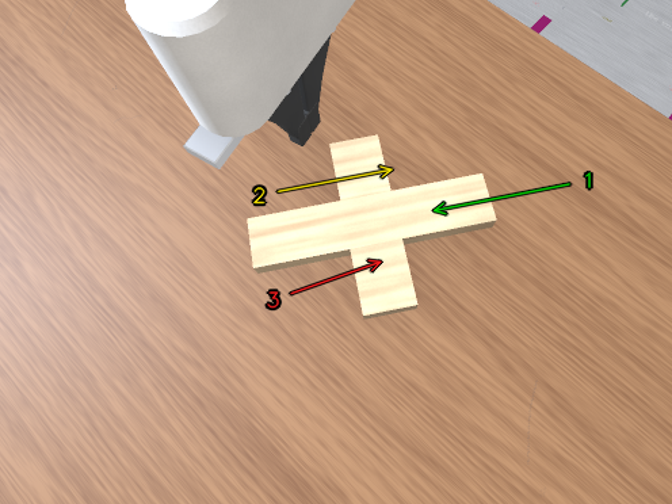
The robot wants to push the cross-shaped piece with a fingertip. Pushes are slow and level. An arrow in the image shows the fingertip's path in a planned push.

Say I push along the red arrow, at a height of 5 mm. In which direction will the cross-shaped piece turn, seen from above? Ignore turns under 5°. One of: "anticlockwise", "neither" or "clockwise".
anticlockwise
